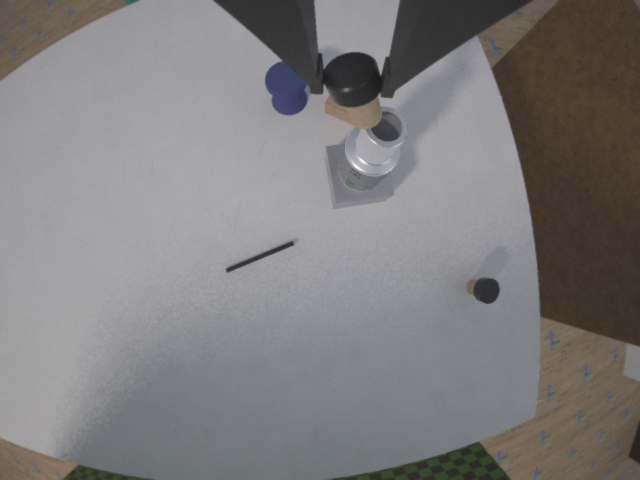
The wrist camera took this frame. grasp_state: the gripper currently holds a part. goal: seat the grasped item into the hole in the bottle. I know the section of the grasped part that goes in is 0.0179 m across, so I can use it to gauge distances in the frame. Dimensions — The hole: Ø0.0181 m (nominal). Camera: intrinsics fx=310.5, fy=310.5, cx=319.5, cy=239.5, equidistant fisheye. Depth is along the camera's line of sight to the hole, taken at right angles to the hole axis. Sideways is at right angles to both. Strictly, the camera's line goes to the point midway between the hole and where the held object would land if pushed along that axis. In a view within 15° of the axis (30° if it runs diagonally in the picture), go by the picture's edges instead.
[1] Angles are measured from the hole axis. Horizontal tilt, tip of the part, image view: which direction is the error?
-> Right

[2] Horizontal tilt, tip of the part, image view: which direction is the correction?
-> Left

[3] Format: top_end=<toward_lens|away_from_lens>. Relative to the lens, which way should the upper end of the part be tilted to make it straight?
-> top_end=toward_lens

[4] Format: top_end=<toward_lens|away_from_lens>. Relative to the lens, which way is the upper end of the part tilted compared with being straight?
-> top_end=away_from_lens

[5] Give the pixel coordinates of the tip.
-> (366, 116)

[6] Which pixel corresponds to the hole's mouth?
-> (386, 126)

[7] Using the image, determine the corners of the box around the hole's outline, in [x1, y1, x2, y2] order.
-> [370, 111, 402, 141]

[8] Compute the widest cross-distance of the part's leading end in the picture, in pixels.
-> 32

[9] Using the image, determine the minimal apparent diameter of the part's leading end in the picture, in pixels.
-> 24

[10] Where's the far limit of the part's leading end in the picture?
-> (372, 104)

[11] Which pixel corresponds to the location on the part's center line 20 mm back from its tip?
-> (357, 91)

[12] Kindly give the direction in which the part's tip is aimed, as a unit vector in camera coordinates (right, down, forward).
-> [0.33, 0.25, 0.91]

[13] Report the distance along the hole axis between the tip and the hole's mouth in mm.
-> 5.8 mm

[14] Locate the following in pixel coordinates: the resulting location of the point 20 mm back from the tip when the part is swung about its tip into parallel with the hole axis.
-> (373, 99)

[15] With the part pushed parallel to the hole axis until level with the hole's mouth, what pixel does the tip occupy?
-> (364, 120)
